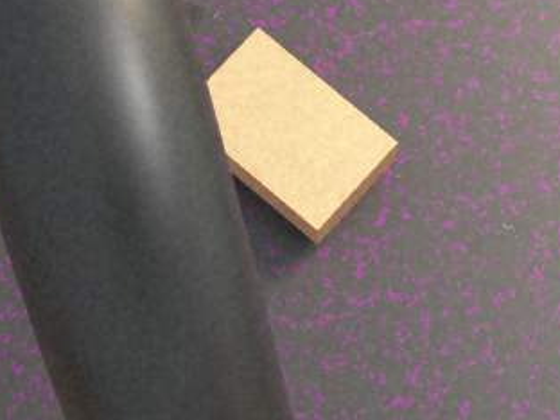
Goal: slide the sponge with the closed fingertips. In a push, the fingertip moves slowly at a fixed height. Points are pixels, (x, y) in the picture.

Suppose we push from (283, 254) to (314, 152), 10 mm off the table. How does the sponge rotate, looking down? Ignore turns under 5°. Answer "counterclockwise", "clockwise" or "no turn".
counterclockwise
